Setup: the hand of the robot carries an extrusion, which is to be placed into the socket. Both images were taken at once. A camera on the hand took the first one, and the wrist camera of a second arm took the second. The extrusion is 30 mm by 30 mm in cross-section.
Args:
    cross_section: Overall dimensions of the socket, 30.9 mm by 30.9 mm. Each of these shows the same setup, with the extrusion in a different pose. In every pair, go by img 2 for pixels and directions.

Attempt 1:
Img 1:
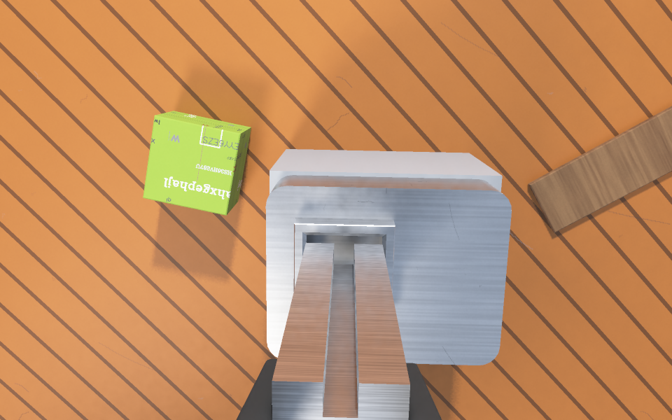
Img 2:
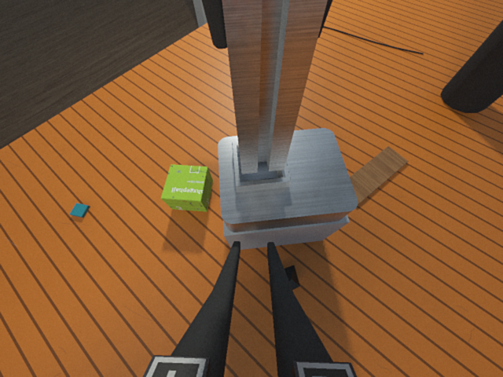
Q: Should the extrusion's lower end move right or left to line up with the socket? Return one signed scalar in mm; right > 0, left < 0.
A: 0
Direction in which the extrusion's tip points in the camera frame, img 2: [0.01, 0.43, 0.90]

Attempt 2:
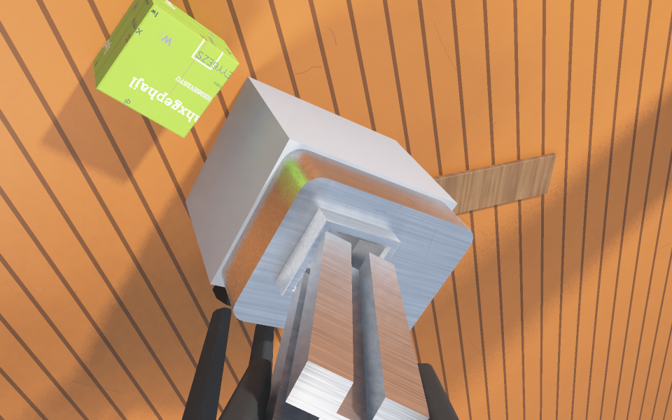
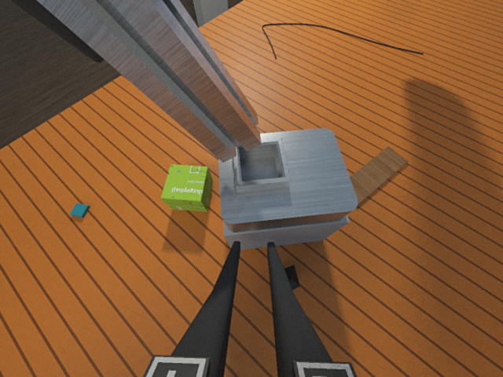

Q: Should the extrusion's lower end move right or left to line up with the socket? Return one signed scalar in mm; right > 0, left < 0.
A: 14
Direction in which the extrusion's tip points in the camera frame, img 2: [0.51, 0.44, 0.74]

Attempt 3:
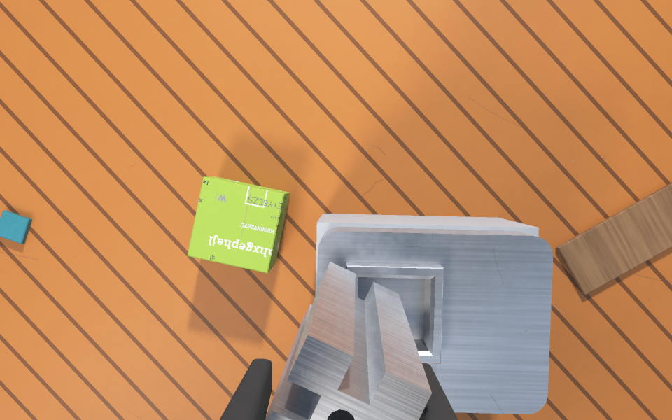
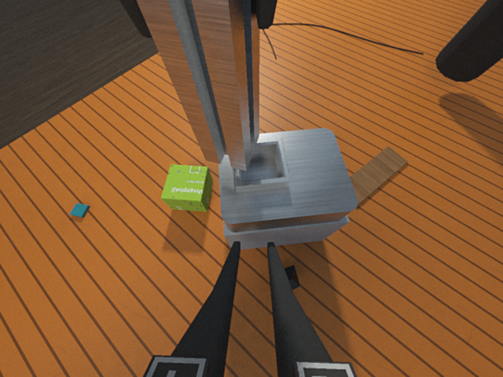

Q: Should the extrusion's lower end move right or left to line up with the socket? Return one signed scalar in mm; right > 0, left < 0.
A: 19
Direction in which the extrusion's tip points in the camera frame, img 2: [0.03, 0.41, 0.91]
